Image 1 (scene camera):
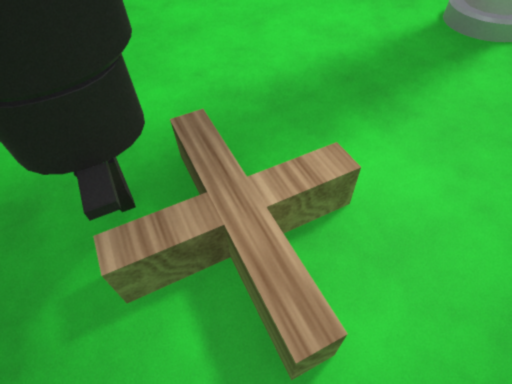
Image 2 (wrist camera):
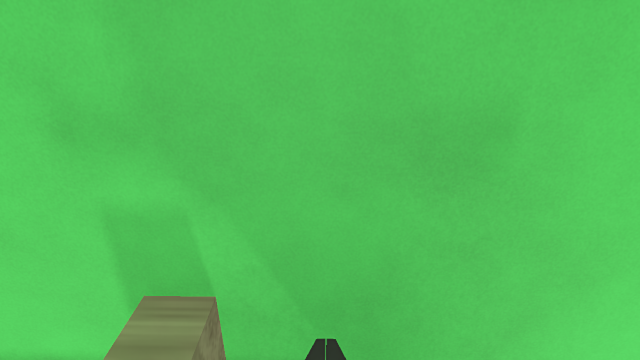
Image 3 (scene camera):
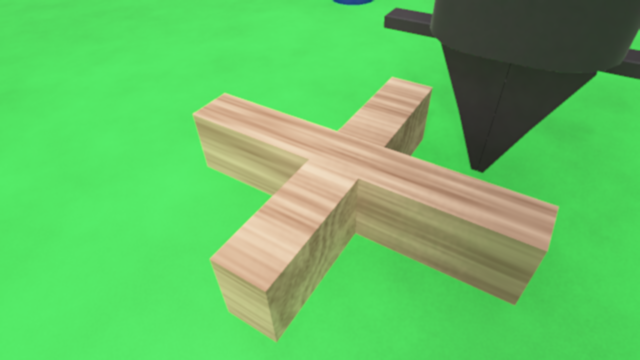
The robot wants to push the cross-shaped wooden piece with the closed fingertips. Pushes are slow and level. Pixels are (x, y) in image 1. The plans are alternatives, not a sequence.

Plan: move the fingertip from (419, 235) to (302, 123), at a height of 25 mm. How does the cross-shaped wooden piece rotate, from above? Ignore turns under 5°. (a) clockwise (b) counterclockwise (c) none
b

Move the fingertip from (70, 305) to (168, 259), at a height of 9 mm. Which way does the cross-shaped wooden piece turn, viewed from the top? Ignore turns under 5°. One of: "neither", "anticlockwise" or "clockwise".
neither

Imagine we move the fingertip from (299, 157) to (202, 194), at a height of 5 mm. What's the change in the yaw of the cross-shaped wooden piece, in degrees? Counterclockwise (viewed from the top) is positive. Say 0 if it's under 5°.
18

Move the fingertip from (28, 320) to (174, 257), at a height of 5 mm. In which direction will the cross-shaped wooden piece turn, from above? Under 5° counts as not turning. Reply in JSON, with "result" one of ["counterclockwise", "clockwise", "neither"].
{"result": "neither"}

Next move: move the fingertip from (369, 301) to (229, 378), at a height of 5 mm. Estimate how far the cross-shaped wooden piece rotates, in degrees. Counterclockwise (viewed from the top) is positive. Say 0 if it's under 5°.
-32

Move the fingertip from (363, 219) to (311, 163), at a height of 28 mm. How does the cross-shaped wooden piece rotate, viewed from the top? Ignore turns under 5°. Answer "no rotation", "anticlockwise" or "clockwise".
anticlockwise

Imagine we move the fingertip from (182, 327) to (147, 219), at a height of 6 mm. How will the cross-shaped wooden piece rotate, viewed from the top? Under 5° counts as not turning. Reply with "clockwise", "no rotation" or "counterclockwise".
clockwise

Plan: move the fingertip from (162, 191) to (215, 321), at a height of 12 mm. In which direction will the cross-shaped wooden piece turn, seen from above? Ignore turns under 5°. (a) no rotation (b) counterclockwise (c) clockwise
b
